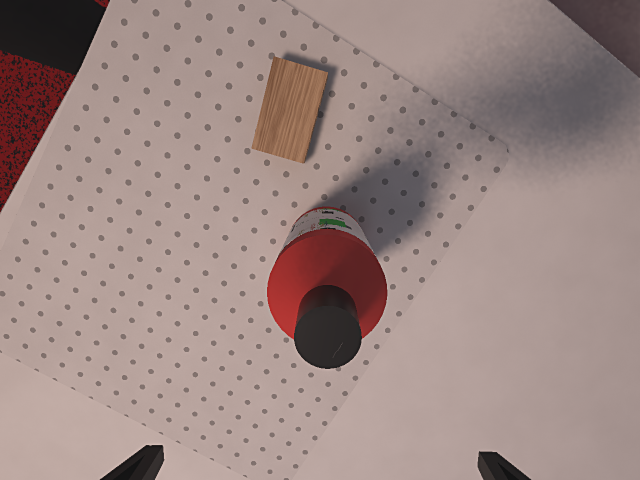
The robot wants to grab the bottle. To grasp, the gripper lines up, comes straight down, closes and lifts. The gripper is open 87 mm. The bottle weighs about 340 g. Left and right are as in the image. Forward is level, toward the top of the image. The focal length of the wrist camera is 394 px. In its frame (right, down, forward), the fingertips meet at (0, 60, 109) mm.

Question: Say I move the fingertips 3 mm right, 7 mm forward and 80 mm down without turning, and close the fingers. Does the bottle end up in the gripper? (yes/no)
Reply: yes

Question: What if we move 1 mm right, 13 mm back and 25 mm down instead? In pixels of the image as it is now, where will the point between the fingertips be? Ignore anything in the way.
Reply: (323, 436)

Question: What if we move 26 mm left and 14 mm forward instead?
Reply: (222, 409)

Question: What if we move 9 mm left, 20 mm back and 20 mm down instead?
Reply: (294, 464)

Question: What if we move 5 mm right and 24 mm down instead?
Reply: (336, 403)

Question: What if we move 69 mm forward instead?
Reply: (320, 206)
